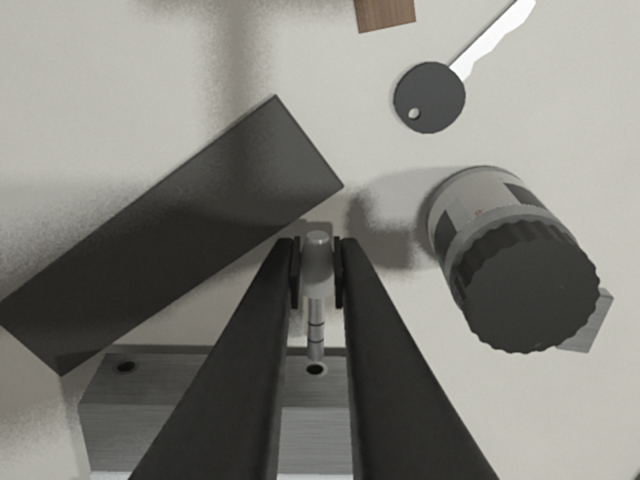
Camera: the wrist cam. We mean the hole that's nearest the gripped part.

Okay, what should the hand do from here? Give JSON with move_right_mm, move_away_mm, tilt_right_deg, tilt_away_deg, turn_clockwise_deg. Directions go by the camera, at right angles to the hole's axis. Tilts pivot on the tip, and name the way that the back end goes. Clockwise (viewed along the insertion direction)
{"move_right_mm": 0.0, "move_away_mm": 0.0, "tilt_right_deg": 0, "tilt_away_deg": 0, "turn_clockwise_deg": 0}
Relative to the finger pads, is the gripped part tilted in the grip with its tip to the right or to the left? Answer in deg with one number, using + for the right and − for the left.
-1
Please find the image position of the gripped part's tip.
[315, 357]
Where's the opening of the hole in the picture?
[314, 369]
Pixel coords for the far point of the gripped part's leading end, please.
[315, 354]
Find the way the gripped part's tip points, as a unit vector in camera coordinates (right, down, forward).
[-0.02, 0.90, 0.44]
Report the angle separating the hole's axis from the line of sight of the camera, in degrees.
51
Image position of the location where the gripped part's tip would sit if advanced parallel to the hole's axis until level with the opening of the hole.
[314, 369]
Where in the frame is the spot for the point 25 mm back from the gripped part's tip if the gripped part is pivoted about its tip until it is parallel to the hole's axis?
[316, 302]
